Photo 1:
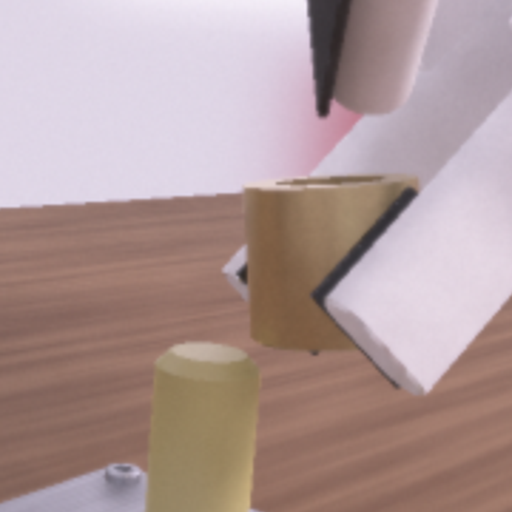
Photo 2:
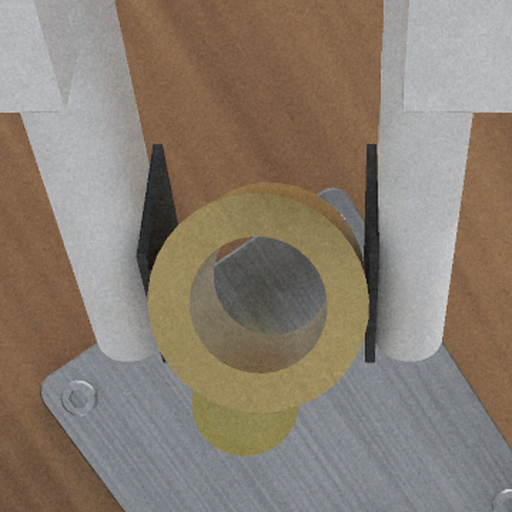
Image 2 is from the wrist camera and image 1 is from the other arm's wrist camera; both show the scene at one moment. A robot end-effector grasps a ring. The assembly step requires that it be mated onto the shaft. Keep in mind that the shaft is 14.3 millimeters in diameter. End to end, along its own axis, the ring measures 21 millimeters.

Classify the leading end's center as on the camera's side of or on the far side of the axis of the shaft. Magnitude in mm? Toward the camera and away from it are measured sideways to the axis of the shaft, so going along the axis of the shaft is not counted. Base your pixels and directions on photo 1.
far side, 3.7 mm
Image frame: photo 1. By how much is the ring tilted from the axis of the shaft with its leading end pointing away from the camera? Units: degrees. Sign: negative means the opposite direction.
-2
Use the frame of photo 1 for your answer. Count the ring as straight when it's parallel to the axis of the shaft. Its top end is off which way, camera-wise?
Away from the camera.
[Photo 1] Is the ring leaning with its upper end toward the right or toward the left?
Its upper end is leaning toward the left.
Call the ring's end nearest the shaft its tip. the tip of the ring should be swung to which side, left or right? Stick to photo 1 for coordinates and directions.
left
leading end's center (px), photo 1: [337, 334]
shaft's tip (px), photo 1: [209, 352]
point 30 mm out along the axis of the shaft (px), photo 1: [226, 131]
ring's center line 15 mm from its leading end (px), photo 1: [331, 224]
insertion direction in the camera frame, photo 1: [-0.07, 0.99, 0.11]
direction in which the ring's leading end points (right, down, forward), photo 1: [0.06, 1.00, 0.06]
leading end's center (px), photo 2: [271, 277]
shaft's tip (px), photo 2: [245, 406]
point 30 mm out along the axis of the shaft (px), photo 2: [242, 453]
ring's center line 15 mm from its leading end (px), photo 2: [262, 297]
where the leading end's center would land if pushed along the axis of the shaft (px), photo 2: [271, 276]
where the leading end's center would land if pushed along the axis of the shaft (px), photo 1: [335, 358]
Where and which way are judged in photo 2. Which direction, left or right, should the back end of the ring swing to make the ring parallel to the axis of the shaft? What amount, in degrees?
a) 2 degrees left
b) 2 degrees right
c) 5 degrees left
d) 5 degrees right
d
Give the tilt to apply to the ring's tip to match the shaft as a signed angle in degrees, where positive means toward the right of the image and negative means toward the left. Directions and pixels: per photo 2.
-5°
